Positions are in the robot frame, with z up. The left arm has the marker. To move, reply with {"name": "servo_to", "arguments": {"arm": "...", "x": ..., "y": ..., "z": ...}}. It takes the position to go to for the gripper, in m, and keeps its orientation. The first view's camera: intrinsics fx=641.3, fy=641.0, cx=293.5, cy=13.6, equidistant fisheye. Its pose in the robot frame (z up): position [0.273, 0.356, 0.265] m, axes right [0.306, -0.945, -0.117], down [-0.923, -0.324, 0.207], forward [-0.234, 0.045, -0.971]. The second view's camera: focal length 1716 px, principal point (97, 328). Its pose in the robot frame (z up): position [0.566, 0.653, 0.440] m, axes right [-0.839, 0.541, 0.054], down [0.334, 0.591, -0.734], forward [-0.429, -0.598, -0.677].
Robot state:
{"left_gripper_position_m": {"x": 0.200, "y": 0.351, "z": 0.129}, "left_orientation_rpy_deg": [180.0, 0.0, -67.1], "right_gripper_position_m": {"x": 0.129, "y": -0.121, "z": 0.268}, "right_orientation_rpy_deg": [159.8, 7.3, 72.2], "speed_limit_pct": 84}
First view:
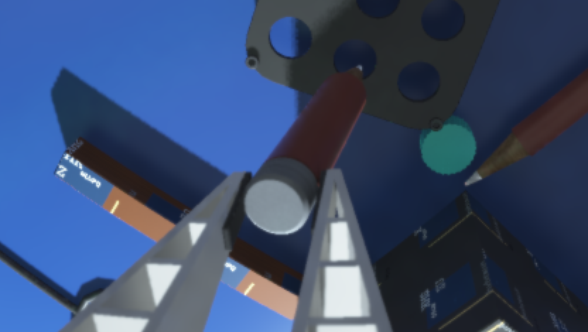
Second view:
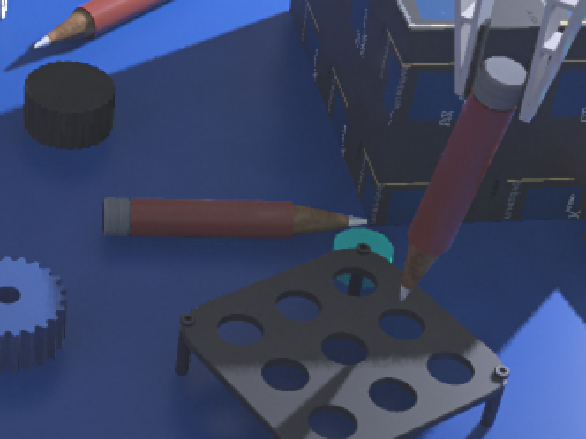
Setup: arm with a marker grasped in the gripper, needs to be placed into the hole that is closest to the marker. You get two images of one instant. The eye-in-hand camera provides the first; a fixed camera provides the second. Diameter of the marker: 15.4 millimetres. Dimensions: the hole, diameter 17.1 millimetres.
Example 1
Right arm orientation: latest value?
[159.8, 7.3, 72.2]

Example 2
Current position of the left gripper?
{"x": 0.200, "y": 0.351, "z": 0.129}
